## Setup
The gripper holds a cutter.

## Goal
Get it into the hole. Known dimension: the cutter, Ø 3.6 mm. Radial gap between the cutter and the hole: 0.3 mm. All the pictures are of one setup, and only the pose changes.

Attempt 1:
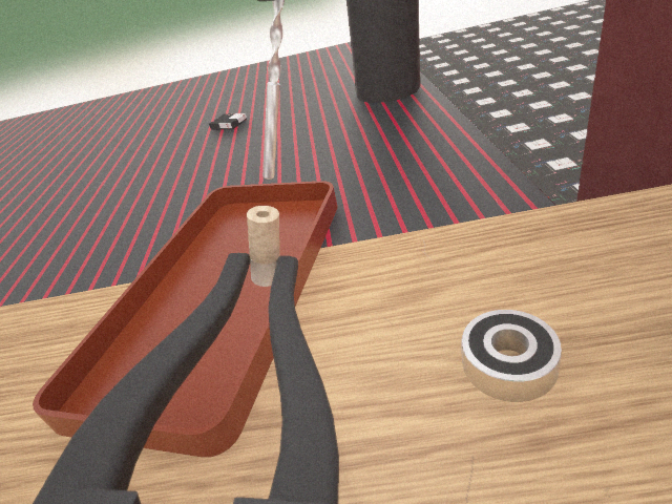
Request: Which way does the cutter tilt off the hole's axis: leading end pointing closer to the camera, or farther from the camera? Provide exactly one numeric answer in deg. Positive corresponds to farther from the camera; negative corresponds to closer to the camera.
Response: -8
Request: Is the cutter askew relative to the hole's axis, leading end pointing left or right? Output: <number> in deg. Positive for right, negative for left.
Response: -5
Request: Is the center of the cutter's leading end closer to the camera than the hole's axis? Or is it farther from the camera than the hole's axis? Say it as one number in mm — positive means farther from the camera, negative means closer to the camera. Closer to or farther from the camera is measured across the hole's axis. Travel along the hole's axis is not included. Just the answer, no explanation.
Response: 2
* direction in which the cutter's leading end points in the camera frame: [-0.12, 0.87, 0.47]

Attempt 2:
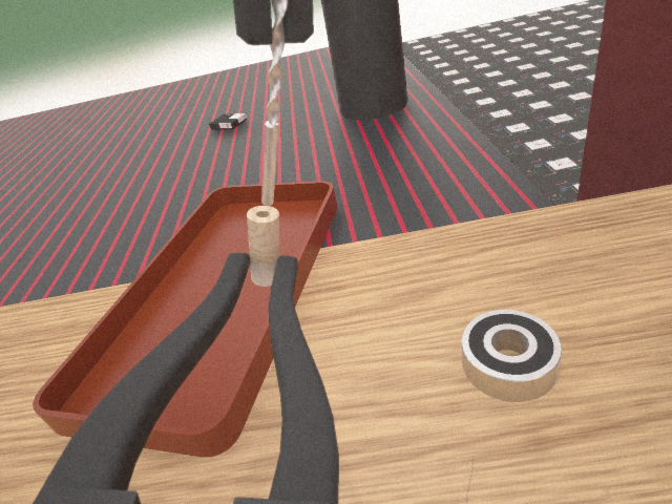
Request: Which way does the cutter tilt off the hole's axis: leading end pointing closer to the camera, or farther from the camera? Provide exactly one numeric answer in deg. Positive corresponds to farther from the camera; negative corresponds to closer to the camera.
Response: 12
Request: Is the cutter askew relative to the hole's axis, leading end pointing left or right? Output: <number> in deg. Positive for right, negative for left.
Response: -4
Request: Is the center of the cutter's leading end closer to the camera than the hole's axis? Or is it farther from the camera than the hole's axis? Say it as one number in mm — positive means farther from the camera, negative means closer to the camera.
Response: -4
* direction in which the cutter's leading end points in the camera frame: [-0.16, 0.66, 0.74]

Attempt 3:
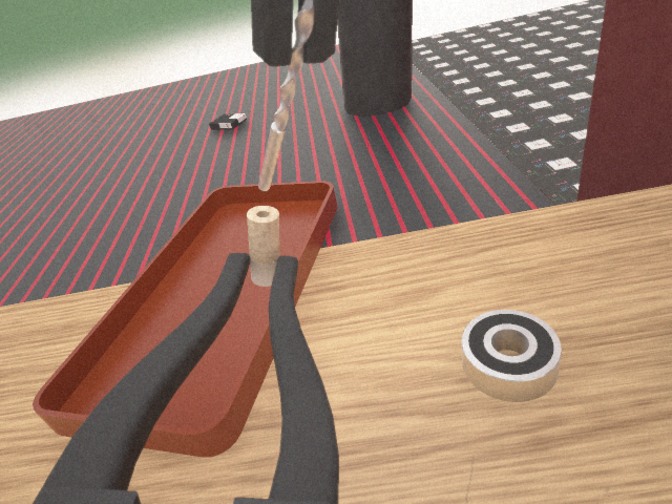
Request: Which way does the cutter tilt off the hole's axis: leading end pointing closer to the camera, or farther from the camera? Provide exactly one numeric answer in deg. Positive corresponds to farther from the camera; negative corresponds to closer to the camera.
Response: 29
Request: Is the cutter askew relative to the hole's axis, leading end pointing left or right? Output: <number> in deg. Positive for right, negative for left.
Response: -9
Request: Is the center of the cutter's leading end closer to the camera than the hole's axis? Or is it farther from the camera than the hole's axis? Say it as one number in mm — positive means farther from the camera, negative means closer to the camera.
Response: -2
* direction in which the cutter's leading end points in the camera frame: [-0.27, 0.41, 0.87]
